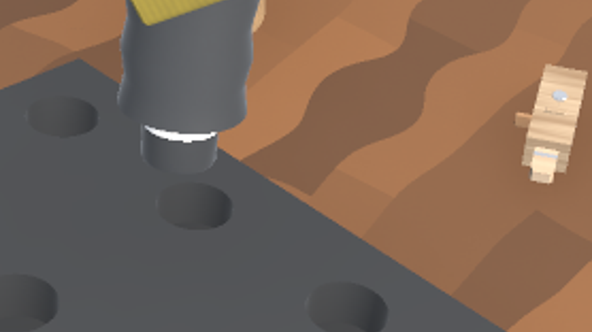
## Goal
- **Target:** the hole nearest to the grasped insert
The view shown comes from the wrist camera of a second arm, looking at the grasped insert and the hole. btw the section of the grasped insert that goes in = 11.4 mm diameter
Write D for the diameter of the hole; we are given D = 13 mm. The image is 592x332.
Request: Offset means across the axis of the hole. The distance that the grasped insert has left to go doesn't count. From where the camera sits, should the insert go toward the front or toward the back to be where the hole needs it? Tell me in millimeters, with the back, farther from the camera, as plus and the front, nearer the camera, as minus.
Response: +9.1 mm
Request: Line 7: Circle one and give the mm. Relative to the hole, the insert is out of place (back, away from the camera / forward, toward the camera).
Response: Forward, toward the camera, 9.1 mm
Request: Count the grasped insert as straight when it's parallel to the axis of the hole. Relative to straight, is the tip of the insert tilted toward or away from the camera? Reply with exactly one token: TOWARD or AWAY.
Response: TOWARD
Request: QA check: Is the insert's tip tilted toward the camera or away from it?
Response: The tip is tilted 7° toward the camera.
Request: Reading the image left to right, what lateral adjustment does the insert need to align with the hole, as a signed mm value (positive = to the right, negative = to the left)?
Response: +3.3 mm
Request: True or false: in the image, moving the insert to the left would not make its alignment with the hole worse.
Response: False
